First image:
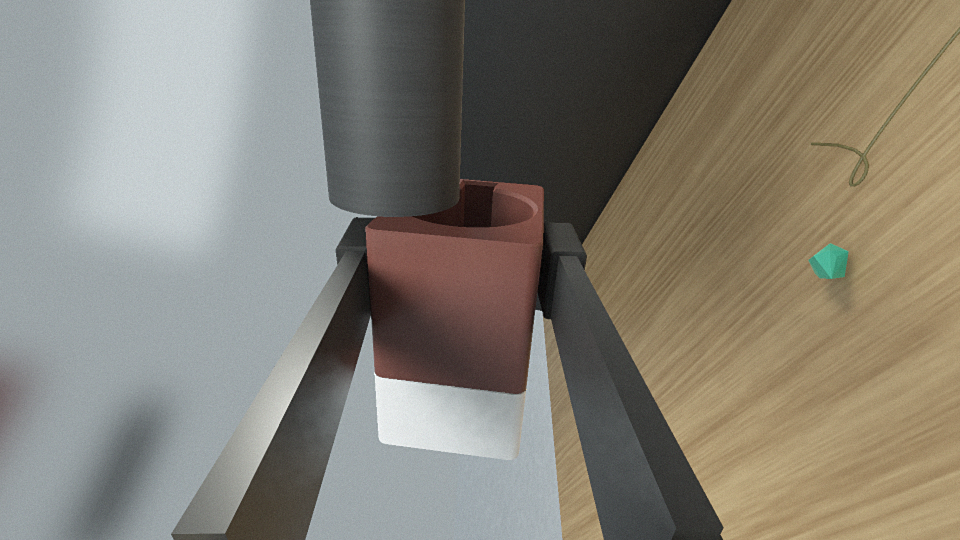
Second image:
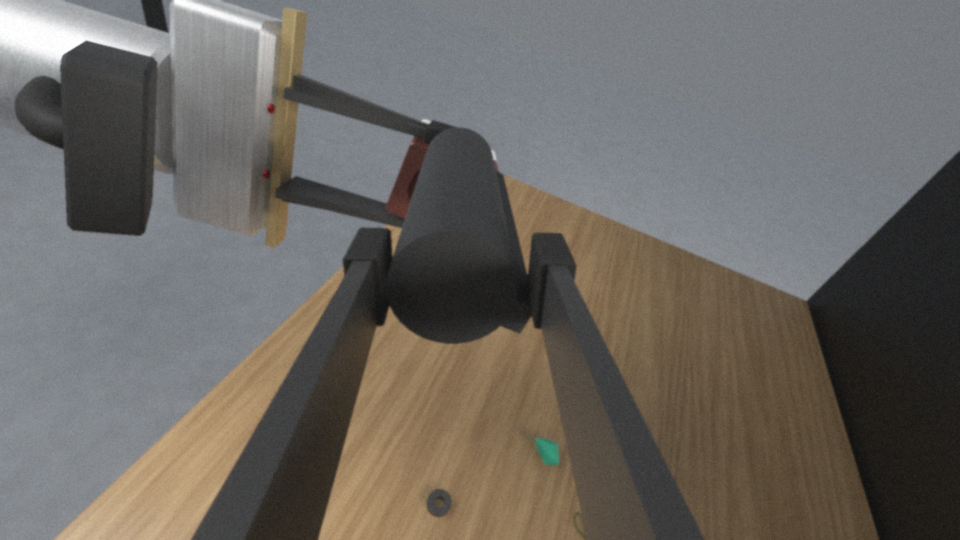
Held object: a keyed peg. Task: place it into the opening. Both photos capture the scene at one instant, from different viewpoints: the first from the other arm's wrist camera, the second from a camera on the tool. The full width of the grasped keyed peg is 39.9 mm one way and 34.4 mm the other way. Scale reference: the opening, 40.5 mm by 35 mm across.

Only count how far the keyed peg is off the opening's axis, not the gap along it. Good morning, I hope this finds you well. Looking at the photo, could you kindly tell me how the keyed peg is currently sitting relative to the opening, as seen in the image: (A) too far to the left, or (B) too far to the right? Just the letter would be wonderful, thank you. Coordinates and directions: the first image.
A

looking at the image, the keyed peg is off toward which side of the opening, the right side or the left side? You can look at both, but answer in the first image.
the left side

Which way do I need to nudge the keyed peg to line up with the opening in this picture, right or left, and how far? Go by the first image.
Right, 19.5 mm

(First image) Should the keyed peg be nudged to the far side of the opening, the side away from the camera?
No
